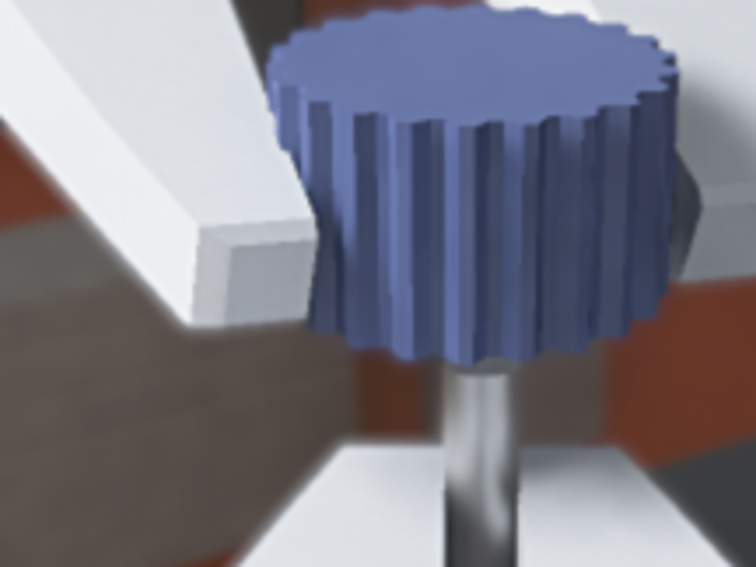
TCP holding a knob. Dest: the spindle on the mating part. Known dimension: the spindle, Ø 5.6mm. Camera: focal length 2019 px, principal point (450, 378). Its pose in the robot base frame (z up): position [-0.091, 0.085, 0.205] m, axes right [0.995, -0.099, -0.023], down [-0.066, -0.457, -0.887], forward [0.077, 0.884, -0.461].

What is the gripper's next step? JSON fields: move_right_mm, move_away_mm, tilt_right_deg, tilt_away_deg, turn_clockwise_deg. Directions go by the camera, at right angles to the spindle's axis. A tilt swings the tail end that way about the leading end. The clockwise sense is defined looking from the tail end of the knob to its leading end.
{"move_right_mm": 0.8, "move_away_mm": -0.9, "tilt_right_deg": 0, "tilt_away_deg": 7, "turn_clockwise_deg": 0}

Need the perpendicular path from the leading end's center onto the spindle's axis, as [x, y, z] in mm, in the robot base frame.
[0.7, -0.9, 0.1]

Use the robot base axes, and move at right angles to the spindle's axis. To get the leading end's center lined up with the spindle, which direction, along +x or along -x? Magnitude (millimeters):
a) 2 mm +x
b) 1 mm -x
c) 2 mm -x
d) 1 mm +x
d

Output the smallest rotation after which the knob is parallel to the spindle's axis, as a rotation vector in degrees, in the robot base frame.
[-7, 1, 0]
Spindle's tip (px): (481, 364)
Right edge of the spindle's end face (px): (521, 364)
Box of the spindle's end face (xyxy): [442, 352, 521, 376]
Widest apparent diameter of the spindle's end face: 78 px
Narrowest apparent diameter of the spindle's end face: 25 px
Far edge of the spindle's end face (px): (481, 352)
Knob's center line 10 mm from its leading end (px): (472, 146)
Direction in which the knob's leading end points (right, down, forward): [0.00, 0.90, 0.44]
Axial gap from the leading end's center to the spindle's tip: 6 mm
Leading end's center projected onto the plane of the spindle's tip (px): (470, 360)
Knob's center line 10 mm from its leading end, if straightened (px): (471, 141)
